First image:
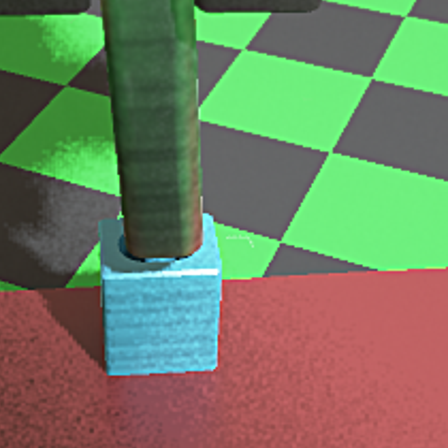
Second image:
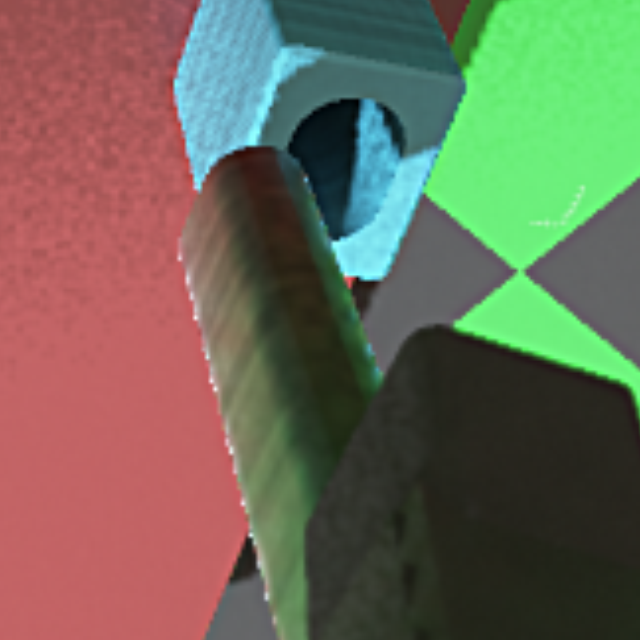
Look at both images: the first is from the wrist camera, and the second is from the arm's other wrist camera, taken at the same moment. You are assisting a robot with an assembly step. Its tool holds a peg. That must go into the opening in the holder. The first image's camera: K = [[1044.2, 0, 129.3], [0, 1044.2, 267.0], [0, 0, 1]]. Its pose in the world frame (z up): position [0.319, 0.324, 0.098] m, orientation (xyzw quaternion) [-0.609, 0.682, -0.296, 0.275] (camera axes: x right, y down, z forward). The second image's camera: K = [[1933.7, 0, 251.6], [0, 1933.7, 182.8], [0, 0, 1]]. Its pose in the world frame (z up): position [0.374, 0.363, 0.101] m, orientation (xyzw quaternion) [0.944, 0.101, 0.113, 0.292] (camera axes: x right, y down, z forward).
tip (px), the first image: (164, 241)
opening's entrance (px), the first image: (158, 243)
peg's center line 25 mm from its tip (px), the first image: (148, 22)
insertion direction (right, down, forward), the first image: [0.01, 0.74, 0.67]
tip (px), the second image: (242, 217)
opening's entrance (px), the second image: (337, 172)
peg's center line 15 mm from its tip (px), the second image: (305, 415)
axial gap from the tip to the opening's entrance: 5 mm
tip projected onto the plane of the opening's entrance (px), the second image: (226, 153)
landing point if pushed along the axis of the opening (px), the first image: (163, 279)
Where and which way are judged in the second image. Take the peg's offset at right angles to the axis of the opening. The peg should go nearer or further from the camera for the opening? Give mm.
Further, 3 mm.
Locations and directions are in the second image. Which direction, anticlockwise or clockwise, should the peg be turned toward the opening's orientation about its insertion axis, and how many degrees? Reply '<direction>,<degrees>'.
anticlockwise,4
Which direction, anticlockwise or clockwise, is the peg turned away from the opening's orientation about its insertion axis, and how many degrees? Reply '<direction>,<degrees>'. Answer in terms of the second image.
clockwise,4
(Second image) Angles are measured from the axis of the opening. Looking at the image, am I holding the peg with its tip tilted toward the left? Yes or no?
Yes
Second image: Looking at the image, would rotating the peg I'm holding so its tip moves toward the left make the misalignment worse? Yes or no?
Yes
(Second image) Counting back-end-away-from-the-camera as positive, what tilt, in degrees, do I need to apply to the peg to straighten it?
3 degrees
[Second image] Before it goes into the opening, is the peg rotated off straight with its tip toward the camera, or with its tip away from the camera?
It's rotated with its tip away from the camera.
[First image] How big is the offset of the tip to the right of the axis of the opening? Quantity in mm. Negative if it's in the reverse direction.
1
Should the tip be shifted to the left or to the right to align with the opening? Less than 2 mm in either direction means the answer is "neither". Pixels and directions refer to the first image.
neither
